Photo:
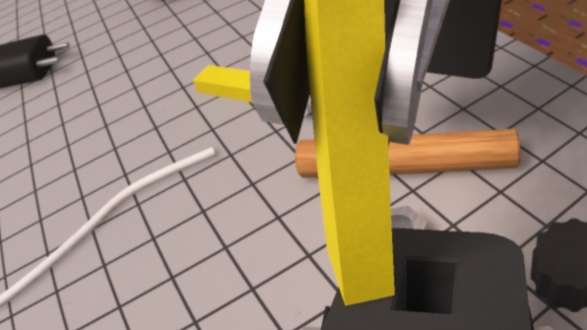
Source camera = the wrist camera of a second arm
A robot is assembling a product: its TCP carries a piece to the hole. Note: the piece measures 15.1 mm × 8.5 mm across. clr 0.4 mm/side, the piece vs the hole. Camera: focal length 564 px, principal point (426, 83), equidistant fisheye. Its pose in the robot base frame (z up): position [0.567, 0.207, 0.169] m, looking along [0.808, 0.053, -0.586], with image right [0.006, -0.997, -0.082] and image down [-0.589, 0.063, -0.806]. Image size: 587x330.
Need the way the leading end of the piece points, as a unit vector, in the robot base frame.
[-0.23, 0.08, -0.97]
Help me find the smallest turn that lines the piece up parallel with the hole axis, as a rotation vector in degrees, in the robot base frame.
[1, 8, 1]
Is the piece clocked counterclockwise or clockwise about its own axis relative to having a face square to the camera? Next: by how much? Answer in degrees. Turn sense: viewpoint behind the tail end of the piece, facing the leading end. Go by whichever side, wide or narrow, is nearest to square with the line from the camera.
10.5° counterclockwise
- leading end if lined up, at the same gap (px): (427, 276)
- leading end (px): (359, 271)
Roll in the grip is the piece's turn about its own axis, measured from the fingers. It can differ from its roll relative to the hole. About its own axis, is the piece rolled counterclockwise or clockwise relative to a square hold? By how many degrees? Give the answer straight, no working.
25.8° counterclockwise
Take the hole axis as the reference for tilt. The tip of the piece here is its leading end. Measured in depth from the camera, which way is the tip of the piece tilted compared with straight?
Away from the camera
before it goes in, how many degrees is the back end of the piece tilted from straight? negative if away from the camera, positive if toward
+7.9°
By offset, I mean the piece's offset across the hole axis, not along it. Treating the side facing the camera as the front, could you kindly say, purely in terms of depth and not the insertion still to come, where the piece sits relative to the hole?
Behind it
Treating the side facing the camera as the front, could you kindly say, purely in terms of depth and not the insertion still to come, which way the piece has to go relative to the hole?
Toward the front
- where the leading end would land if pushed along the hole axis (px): (359, 278)
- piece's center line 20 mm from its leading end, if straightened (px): (354, 168)
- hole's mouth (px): (427, 282)
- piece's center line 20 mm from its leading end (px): (350, 177)
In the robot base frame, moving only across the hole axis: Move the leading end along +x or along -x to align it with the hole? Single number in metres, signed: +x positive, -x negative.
-0.0009
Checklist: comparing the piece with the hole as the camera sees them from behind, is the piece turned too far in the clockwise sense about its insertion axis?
No
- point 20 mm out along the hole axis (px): (428, 180)
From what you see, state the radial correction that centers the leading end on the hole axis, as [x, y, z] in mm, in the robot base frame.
[-0.9, -11.9, -0.7]
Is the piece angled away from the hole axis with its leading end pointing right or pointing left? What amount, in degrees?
1.1° right
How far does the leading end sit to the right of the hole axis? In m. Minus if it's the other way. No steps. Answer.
-0.0119
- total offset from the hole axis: 0.0120 m
